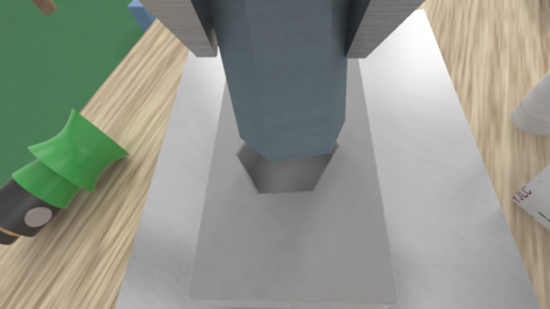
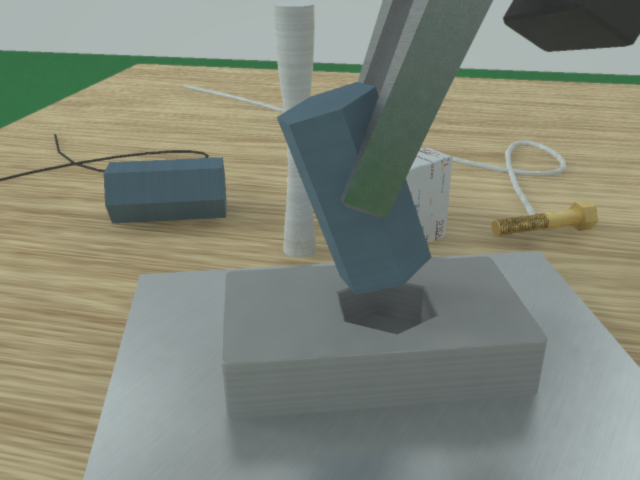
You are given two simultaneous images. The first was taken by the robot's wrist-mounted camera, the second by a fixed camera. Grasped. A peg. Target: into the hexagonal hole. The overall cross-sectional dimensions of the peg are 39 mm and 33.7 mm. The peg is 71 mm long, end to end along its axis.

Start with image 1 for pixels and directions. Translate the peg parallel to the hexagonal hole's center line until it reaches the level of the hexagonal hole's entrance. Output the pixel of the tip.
[298, 149]

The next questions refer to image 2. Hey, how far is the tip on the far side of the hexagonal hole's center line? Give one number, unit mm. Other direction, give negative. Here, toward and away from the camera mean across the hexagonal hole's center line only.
5.3

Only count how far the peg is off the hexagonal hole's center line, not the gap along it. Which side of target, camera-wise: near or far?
Far.

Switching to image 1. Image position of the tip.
[292, 129]

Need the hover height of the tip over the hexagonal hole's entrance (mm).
13.8

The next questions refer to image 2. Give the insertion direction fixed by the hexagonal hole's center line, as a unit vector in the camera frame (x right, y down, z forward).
[0.01, 0.89, 0.46]

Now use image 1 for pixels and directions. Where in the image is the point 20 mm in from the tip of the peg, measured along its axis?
[287, 77]

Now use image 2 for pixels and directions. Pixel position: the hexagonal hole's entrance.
[386, 303]

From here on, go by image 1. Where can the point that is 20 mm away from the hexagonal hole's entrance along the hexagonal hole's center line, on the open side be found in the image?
[274, 120]

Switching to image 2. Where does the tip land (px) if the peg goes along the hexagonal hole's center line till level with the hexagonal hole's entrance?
[383, 296]

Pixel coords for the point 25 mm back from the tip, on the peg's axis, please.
[365, 213]

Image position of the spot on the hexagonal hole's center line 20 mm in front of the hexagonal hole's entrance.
[388, 260]

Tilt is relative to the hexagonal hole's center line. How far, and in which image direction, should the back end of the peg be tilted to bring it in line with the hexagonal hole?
19.7° to the right

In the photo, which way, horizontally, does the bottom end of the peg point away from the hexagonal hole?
Right

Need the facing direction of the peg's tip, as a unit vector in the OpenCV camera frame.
[0.34, 0.85, 0.39]

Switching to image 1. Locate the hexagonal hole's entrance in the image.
[285, 150]

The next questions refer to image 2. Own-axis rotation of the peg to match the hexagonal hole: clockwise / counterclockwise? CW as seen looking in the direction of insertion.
Clockwise

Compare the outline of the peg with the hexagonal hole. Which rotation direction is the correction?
Clockwise

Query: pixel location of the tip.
[384, 267]

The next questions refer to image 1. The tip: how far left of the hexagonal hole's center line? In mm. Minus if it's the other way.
-5.3

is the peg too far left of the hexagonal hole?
no
